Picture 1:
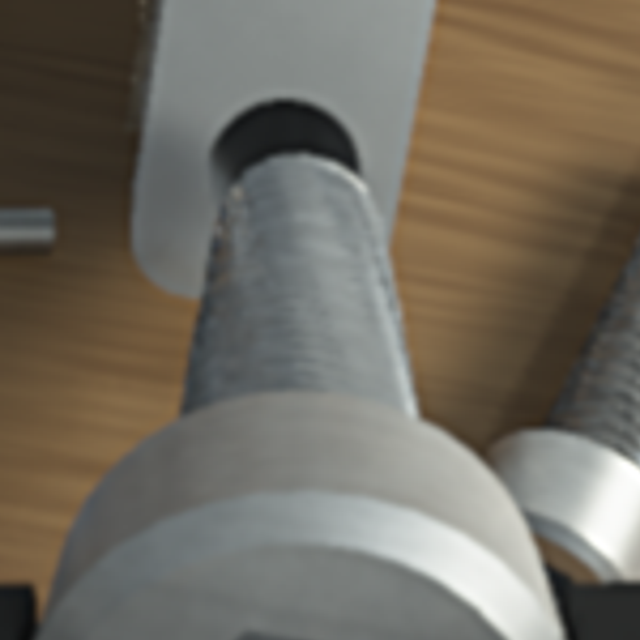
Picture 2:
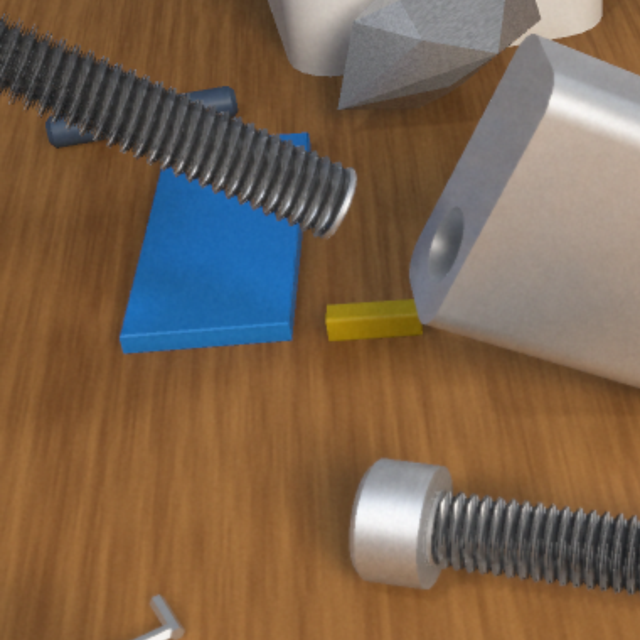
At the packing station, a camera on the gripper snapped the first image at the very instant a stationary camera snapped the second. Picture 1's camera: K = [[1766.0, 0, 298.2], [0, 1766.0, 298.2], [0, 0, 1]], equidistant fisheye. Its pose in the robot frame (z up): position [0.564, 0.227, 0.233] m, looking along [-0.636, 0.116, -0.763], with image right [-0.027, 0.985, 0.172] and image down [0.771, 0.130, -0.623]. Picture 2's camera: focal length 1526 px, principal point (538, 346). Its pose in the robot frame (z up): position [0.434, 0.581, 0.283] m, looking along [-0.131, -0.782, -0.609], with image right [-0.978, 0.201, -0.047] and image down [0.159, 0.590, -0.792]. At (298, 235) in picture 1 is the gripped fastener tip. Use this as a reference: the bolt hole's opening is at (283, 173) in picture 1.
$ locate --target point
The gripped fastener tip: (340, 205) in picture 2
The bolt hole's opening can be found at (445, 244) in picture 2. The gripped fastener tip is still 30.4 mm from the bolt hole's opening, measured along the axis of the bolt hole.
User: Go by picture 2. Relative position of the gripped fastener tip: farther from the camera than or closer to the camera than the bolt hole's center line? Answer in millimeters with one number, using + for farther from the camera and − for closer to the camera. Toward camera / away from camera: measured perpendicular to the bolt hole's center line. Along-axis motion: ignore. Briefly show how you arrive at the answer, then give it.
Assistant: Picture 2: tip at (340, 205), bolt hole at (445, 244)
Picture 1: tip at (298, 235), bolt hole at (283, 173)
Let g be the gap along the axis, d the offset away from picture 2's camera, and s the offset downward in picture 2
s ≈ -1.4 mm
In picture 2 it looks 28.3 mm out along the axis: 0.94 g + 0.35 d = 28.3
In picture 1 it looks 0.3 mm across the axis (right is positive): -0.99 d + 0.14 s = 0.3
Solving: g = 30.3 mm, d = -0.5 mm
=> -0.5

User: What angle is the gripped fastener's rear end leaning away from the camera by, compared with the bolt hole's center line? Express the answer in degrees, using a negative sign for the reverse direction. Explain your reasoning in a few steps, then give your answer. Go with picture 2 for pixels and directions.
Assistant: If it were straight, the gripped fastener would be seen about 74° from end-on
It's seen about 76° from end-on
Its rear end leans 76 - 74 = 2° farther from the camera, so its tip points closer to the camera
=> 2

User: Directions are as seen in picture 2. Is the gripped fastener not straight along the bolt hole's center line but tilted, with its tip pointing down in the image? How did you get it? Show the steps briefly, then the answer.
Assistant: Tip at (340, 205)
50 mm back along its center line: (152, 121)
If it were straight, that would be at (146, 142)
The difference has a component of 21.1 px up in the image
At about 4.21 px/mm, that's 21.1 / 4.21 = 5.0 mm
Its rear end leans asin(5.0 / 50) = 6° that way, so its tip points down in the image
=> yes
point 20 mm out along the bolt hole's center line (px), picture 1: (292, 219)
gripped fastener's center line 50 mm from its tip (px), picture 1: (298, 368)
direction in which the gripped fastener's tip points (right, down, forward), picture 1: [0.00, -0.27, 0.96]
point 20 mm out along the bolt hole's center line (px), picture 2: (375, 222)
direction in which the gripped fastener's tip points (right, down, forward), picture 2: [0.85, 0.36, 0.39]
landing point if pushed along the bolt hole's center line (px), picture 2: (448, 240)
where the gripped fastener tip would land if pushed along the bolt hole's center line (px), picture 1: (284, 162)
